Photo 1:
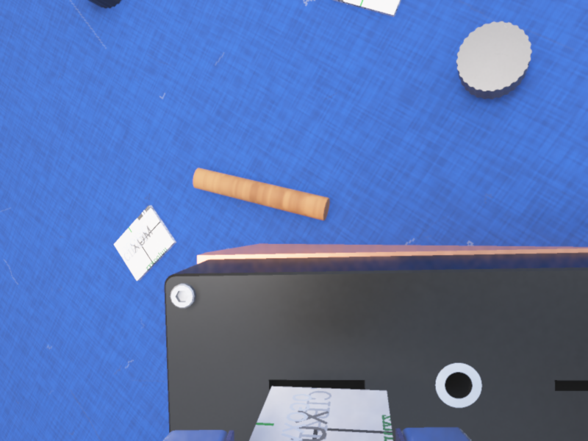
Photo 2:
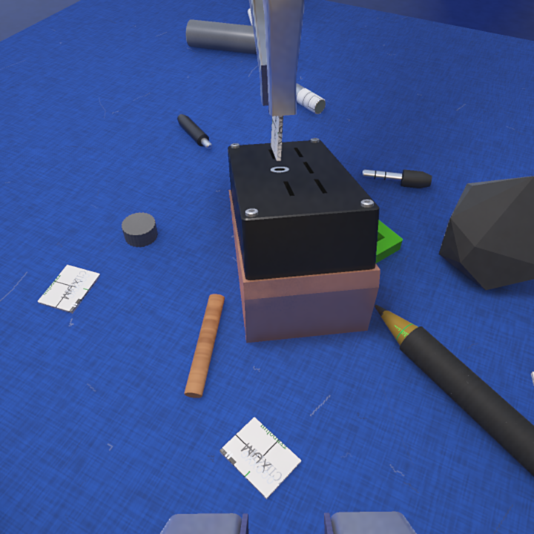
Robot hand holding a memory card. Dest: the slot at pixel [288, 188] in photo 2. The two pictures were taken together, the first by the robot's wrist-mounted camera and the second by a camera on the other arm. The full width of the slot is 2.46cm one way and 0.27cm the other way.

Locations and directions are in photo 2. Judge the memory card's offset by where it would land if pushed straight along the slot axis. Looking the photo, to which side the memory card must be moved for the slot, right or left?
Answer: Right
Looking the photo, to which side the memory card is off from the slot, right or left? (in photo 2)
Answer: Left
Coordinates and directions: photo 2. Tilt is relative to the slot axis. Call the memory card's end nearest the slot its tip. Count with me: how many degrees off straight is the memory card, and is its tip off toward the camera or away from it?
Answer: 4 degrees, away from the camera.
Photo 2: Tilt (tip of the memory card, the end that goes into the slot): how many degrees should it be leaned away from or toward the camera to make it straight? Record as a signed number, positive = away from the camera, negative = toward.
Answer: -4°
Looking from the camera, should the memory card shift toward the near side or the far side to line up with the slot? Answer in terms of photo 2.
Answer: Near side
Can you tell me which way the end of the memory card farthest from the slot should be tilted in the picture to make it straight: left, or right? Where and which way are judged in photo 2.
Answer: Left
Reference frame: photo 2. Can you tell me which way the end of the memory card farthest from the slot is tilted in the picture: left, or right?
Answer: Right
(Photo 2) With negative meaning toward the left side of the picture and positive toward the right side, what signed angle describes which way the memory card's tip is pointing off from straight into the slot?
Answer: -5°
